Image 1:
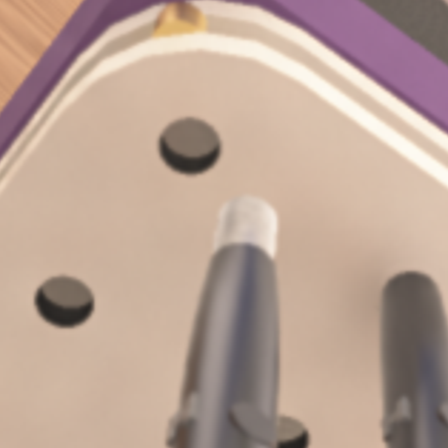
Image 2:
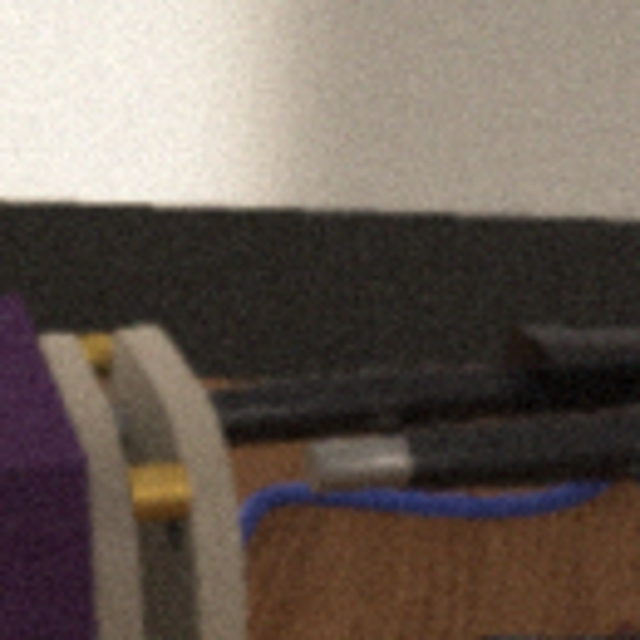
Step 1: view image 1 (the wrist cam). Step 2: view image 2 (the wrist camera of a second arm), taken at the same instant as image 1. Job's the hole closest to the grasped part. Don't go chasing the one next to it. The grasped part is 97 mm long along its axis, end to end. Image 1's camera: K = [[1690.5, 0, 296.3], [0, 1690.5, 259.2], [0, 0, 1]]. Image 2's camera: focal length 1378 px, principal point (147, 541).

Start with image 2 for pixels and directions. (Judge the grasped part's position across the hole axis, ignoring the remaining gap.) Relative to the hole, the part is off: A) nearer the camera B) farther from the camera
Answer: B
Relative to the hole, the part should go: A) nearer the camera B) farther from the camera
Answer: A
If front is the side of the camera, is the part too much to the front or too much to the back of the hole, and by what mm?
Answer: Too much to the back, 4.5 mm.
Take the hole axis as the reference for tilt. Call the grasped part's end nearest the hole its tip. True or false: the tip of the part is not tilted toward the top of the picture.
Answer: False
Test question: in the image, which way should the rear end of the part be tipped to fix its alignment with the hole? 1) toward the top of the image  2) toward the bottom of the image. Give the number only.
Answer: 1
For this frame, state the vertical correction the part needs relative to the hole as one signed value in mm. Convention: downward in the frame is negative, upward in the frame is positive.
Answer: -4.0 mm
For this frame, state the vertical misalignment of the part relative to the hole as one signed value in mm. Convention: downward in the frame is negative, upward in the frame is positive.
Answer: +4.0 mm
